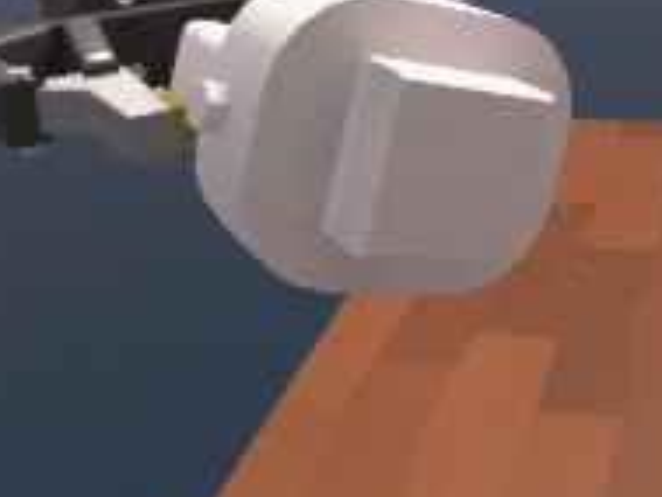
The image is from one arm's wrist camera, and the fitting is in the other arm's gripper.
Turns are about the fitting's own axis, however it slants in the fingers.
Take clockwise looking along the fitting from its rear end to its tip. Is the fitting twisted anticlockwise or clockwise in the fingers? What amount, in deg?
Anticlockwise, 19.7°

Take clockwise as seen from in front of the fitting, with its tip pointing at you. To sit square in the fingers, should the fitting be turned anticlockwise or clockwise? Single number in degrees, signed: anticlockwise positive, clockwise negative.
19.7

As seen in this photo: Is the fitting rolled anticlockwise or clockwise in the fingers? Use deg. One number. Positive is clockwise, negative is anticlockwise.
19.7

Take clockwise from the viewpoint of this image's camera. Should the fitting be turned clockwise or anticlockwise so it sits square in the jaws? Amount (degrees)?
Anticlockwise, 19.7°
